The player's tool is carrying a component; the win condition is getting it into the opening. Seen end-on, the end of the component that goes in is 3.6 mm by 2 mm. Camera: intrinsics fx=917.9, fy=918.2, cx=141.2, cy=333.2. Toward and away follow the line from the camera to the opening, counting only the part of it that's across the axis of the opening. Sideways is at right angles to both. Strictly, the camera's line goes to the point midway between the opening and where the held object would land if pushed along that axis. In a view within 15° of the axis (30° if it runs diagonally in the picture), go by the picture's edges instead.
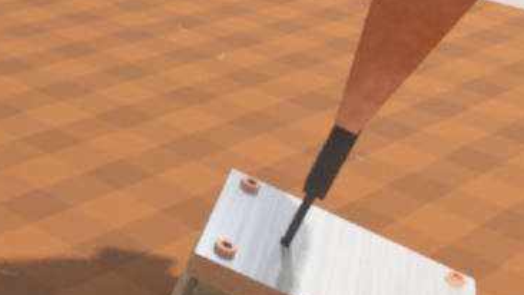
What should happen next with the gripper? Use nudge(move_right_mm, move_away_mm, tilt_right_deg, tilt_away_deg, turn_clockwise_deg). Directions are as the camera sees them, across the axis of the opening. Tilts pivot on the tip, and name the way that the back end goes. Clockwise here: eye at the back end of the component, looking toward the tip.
nudge(-0.1, -0.2, 0, 1, 0)
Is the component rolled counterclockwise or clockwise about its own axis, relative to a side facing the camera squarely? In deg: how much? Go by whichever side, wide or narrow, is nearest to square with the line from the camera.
Unclear from this view: somewhere between 19° clockwise and 22° counterclockwise. A closer look or another angle would help.
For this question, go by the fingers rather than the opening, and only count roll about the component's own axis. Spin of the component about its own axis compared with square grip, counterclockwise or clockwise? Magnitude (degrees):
Unclear from this view: somewhere between 31° clockwise and 10° counterclockwise. A closer look or another angle would help.
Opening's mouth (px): [285, 242]
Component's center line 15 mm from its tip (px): [315, 187]
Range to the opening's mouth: 21.1 cm
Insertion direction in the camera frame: [-0.33, 0.73, 0.60]
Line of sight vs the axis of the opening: 62°
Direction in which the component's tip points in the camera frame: [-0.33, 0.72, 0.61]
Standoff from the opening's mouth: 0.2 mm
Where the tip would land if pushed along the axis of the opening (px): [285, 242]
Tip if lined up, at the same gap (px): [285, 241]
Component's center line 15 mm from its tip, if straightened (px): [315, 186]
